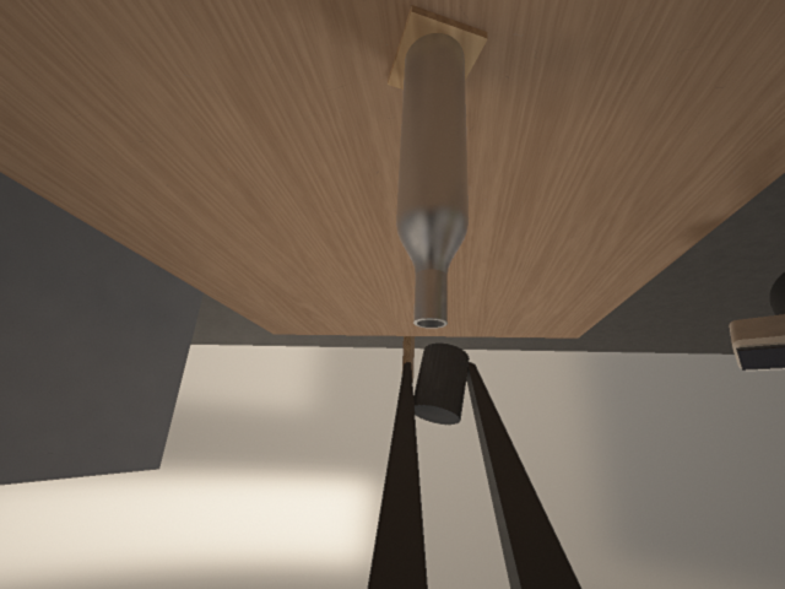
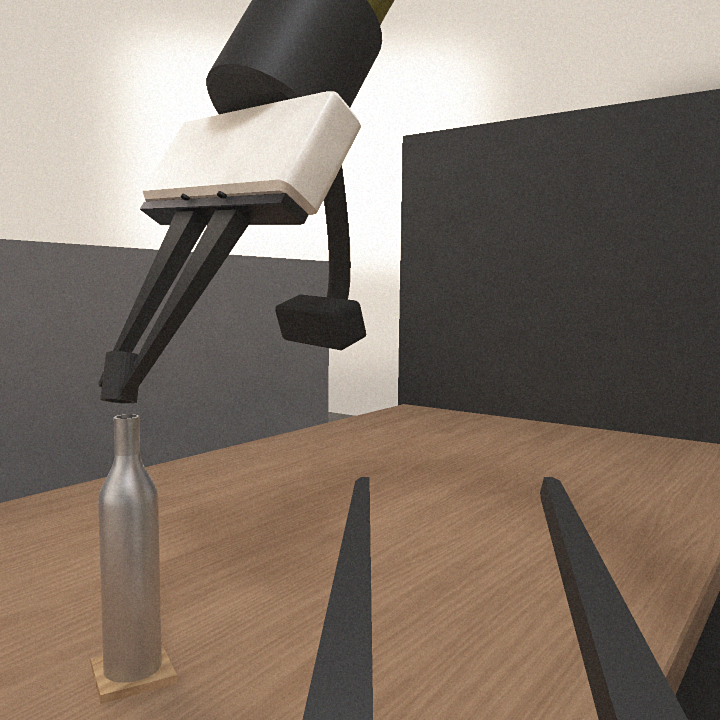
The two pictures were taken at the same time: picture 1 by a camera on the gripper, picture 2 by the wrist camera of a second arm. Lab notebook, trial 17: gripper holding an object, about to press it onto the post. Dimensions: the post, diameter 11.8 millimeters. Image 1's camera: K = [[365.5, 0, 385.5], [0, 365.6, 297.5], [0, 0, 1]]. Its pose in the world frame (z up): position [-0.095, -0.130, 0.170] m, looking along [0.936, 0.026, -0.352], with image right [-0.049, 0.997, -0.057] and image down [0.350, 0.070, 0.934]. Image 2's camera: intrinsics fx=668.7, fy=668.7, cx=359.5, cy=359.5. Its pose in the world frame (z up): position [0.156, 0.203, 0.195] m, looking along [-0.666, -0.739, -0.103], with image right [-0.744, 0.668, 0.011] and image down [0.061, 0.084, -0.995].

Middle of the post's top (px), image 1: [430, 323]
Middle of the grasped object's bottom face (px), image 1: [446, 354]
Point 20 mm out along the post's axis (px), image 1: [429, 382]
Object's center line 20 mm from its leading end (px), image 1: [436, 408]
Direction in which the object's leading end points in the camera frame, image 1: [0.25, -0.79, 0.55]
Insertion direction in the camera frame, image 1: [0.06, -0.93, 0.35]
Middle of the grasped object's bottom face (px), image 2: [118, 401]
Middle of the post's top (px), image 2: [126, 416]
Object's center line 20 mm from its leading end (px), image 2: [123, 359]
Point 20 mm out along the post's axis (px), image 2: [125, 375]
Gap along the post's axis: 9 mm
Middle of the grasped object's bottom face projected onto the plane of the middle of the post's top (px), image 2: [119, 420]
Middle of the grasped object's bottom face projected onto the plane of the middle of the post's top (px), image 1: [446, 330]
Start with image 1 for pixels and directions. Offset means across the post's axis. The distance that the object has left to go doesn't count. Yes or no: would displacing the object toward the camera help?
Yes
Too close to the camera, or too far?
Too far.
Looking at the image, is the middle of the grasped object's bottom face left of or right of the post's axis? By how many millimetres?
Right, 6 mm
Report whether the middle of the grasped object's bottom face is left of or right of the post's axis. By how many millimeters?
Right, 6 mm
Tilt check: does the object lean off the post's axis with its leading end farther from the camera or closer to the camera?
Farther
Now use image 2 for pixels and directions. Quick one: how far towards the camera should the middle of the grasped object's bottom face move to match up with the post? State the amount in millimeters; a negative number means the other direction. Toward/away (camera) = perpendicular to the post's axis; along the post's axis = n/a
-9
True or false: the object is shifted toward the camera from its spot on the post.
True
